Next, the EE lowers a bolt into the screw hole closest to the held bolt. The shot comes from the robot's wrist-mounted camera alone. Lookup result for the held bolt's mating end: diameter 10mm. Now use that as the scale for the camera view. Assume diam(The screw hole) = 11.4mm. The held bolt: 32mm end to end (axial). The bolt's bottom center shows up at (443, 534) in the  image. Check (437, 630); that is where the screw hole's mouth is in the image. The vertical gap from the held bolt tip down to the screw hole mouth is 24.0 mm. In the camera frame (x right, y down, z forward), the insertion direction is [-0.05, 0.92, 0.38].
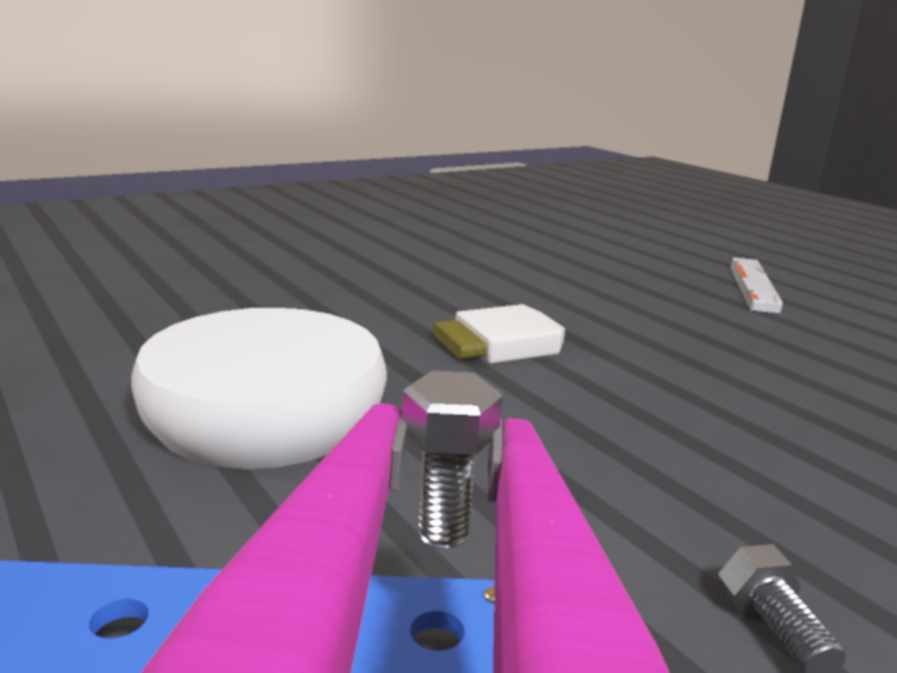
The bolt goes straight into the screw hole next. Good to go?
Yes. It's lined up and straight, so guide it straight in.
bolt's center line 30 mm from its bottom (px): (452, 396)
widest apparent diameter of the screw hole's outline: 55 px
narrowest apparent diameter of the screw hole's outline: 40 px
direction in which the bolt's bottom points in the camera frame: [-0.06, 0.92, 0.38]
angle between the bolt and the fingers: 91.2°
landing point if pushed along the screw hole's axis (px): (437, 629)
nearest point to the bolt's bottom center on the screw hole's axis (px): (443, 534)
